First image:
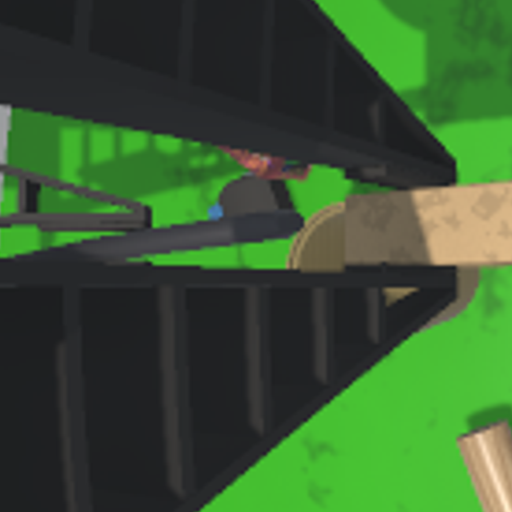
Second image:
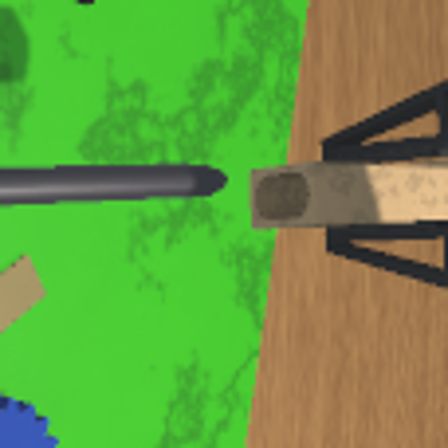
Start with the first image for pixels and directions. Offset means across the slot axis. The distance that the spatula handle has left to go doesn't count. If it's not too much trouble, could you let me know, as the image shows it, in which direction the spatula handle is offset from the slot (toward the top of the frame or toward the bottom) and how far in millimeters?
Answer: Toward the top of the frame, 2.8 mm

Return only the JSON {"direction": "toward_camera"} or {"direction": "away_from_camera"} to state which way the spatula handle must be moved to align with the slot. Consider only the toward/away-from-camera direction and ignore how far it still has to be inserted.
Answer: {"direction": "away_from_camera"}

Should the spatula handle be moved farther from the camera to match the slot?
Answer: Yes

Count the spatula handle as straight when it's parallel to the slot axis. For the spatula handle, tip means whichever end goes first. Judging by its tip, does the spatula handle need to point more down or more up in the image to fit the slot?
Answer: down
